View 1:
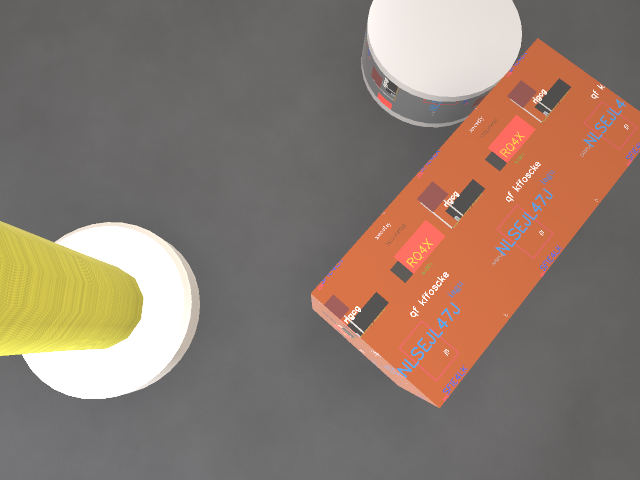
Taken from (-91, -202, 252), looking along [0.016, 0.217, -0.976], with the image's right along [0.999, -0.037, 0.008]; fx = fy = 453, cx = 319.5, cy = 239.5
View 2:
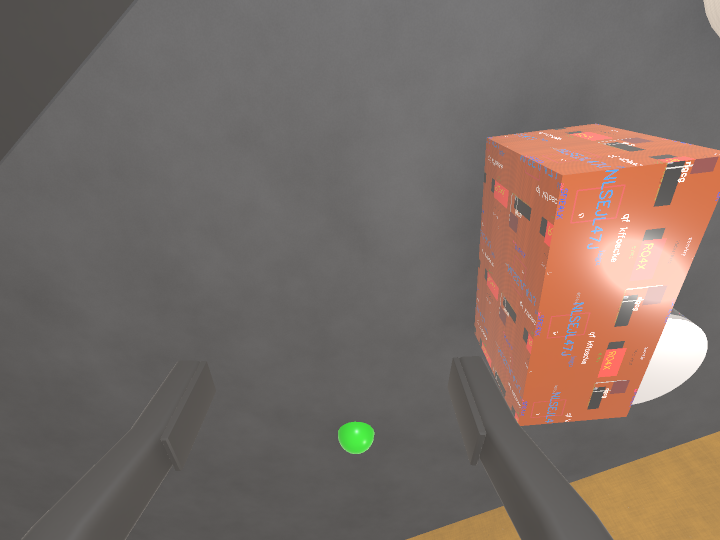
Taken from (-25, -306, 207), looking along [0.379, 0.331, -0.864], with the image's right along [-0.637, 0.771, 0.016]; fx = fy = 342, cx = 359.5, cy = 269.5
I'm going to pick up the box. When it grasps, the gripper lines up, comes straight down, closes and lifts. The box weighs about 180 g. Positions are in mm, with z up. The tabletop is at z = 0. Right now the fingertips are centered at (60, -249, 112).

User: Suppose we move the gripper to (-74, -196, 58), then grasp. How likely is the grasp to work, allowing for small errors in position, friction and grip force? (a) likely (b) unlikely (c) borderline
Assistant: a

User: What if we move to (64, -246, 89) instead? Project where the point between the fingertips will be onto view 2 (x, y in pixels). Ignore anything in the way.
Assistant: (333, 342)

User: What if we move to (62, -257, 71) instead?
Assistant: (320, 304)

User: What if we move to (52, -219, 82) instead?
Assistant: (393, 345)

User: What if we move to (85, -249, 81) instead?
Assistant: (304, 354)

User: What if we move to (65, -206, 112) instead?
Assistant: (403, 425)

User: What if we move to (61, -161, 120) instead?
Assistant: (483, 476)

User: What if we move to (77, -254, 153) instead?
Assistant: (273, 501)

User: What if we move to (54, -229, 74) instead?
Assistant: (375, 327)
